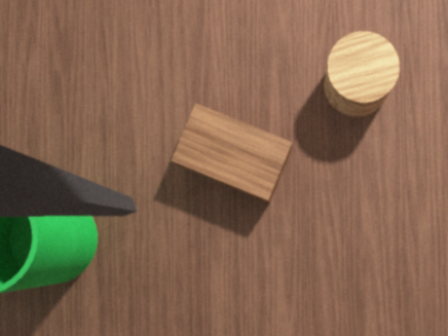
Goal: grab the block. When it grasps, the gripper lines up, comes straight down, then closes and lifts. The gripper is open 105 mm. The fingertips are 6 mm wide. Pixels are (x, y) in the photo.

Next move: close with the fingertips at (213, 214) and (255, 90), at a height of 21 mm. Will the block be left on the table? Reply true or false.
false
